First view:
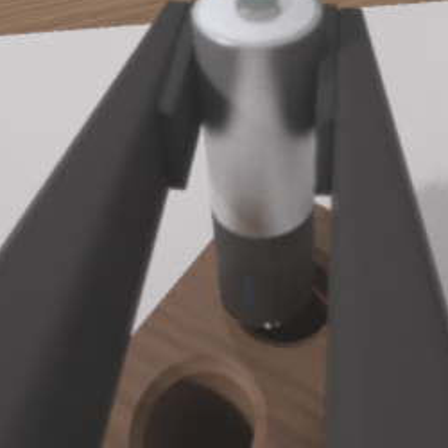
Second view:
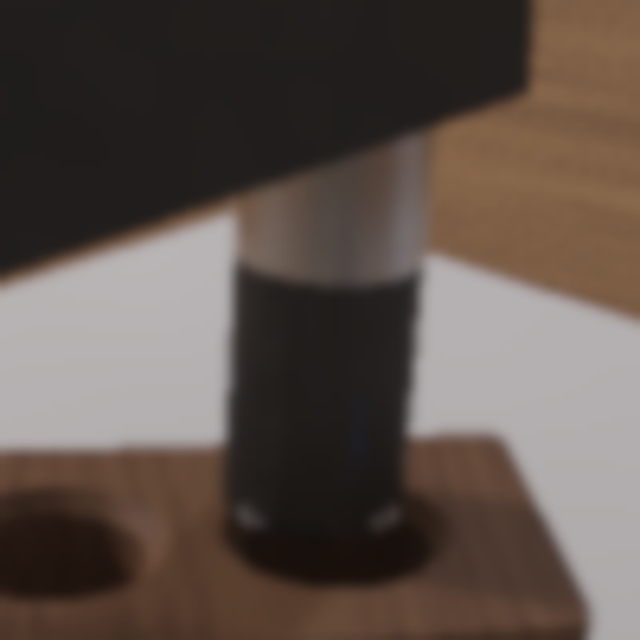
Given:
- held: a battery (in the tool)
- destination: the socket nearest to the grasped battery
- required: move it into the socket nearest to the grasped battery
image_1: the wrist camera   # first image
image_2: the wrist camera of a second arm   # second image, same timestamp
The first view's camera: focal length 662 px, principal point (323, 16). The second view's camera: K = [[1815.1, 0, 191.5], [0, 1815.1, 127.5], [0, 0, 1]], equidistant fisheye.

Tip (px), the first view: (266, 285)
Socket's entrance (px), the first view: (287, 290)
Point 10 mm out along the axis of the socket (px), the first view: (287, 261)
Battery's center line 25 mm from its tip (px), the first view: (263, 198)
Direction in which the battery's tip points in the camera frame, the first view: [-0.03, 0.83, 0.55]
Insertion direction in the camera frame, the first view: [-0.03, 0.80, 0.59]
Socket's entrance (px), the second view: (336, 530)
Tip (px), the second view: (312, 499)
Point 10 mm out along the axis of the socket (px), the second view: (340, 439)
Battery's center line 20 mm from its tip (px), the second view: (325, 312)
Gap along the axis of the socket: 2 mm
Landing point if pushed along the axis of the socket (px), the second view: (311, 512)
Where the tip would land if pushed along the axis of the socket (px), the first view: (266, 289)
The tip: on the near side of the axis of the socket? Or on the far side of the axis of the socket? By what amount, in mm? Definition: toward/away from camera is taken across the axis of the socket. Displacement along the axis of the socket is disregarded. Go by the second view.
3 mm to the far side
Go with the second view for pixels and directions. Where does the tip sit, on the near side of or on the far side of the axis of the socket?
Far side
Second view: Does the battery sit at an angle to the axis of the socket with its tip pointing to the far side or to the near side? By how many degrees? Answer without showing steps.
2° to the near side
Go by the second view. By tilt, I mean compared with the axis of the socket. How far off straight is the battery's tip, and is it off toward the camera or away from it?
2°, toward the camera
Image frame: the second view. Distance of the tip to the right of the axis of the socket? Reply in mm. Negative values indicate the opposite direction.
-3
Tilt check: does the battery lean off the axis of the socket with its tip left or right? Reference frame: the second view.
Left
